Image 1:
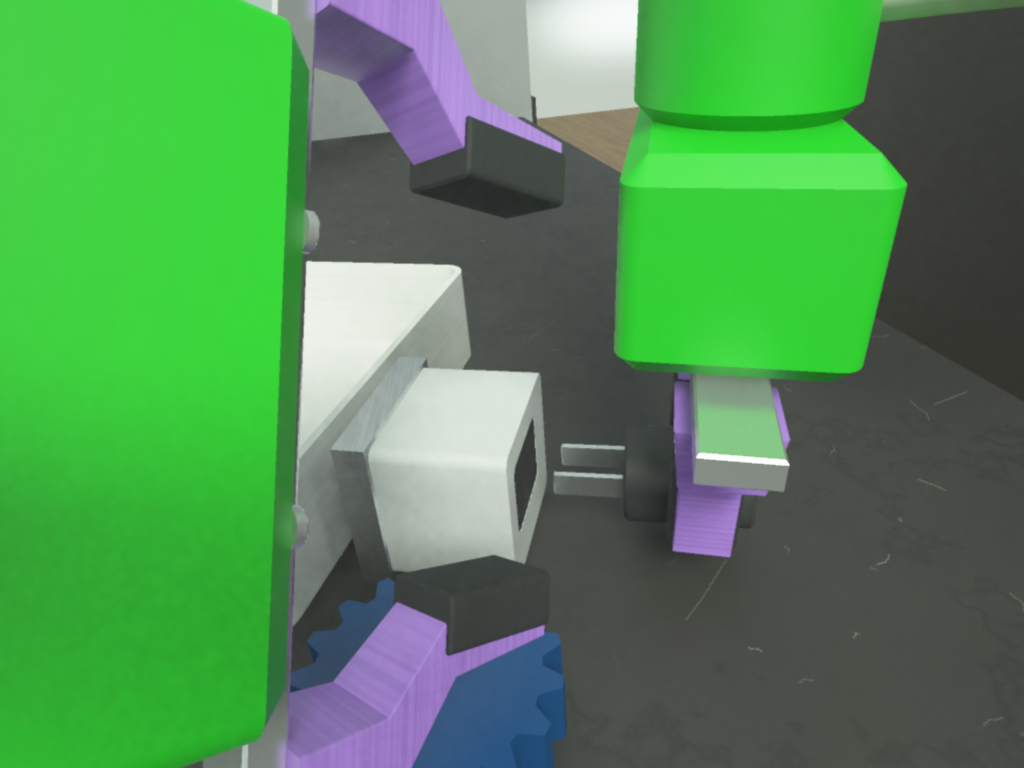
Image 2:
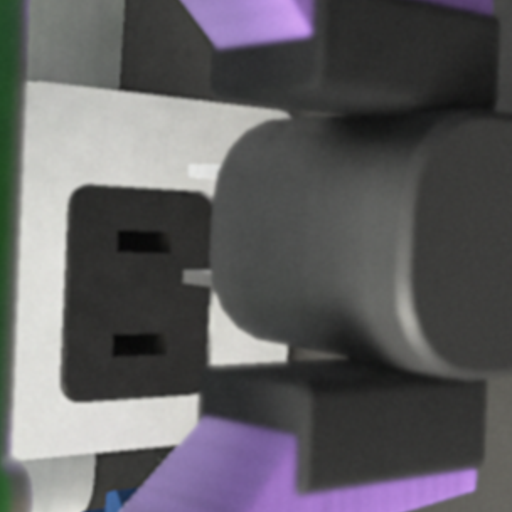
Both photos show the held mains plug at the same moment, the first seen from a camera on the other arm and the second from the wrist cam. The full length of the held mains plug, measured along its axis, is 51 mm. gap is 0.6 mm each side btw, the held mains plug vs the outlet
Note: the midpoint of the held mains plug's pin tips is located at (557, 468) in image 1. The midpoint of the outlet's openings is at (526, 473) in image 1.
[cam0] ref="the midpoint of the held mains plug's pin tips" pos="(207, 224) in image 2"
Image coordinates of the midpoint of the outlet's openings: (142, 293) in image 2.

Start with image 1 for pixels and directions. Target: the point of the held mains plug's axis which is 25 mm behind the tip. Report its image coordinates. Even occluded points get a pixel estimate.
(650, 472)
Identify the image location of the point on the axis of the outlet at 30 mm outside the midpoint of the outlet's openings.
(643, 481)
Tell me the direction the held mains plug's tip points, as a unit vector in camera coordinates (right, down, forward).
[-0.97, -0.02, 0.25]
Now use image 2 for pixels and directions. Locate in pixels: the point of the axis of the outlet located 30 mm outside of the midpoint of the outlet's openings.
(290, 312)
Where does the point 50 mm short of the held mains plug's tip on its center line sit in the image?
(493, 245)
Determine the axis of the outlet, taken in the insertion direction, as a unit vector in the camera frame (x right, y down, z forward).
[-0.68, -0.03, 0.73]
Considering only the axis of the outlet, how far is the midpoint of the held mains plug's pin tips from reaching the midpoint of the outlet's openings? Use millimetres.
6.6 mm
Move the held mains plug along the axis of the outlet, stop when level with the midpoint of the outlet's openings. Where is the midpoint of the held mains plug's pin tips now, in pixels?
(177, 223)
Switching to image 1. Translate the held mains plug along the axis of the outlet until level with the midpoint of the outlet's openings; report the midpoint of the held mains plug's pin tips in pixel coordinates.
(534, 466)
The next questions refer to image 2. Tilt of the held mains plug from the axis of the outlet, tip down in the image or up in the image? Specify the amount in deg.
up, 1.0 deg
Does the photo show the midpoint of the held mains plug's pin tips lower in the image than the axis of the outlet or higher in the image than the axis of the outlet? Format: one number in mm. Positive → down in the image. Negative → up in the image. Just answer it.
-9.1
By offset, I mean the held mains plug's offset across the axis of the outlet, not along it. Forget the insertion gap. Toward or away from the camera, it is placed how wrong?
Too far away from the camera
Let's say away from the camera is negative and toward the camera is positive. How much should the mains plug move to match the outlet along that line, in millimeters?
+4.1 mm
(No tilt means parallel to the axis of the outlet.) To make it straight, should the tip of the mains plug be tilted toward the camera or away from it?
The tip should be tilted 2.3° toward the camera.
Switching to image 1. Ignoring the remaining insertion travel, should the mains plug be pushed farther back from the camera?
No.
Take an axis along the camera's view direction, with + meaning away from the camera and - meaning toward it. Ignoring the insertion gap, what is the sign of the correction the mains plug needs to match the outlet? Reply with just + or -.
-
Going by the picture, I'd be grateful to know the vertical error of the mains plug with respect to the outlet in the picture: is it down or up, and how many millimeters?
Up, 1.9 mm
